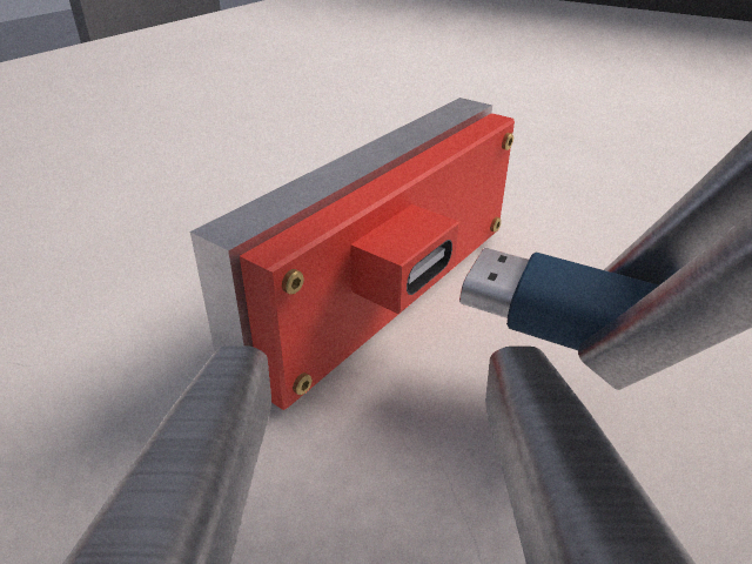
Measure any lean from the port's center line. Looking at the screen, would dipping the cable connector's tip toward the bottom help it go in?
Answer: No
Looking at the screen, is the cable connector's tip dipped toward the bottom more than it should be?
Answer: Yes
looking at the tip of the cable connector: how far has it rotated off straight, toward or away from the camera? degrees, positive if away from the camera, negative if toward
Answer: -11.3°
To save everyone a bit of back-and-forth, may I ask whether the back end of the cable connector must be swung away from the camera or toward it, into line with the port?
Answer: Toward
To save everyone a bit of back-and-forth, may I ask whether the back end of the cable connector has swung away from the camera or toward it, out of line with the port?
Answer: Away
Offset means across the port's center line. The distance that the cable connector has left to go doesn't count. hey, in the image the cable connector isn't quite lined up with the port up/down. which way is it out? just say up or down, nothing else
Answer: up
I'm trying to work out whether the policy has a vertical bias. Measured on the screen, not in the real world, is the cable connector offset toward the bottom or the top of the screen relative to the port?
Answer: Top
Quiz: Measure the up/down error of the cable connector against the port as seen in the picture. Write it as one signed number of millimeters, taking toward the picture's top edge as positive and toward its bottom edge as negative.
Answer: +2.1 mm
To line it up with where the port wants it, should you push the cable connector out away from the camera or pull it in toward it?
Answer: Pull in
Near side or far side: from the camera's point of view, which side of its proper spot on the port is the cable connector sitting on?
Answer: Far side
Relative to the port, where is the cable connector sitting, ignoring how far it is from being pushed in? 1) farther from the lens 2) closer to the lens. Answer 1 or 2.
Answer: 1
